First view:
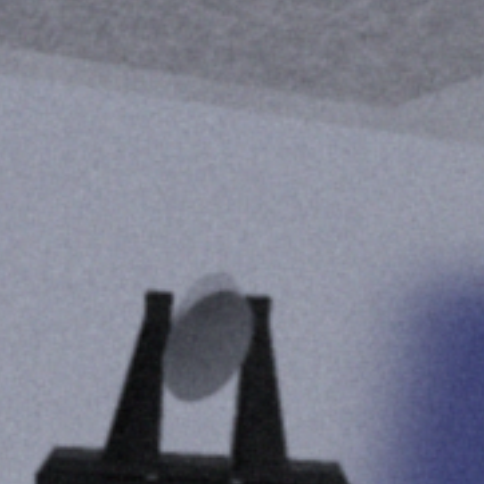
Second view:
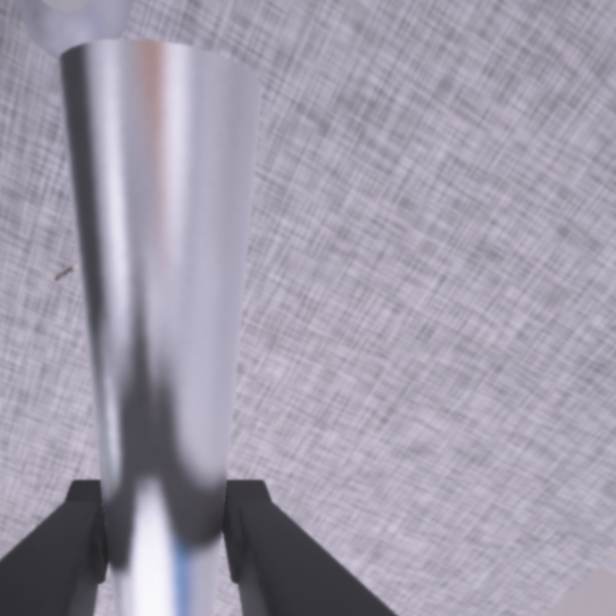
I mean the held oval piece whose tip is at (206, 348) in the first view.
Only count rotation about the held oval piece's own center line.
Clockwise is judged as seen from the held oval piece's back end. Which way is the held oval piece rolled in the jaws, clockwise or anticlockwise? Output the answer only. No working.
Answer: anticlockwise
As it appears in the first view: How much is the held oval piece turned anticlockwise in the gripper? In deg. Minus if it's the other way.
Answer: -30
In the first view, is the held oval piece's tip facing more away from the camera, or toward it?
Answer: toward
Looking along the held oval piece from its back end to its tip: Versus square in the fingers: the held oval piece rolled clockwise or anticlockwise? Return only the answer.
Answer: anticlockwise
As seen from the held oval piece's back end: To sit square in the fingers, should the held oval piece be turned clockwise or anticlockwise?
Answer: clockwise
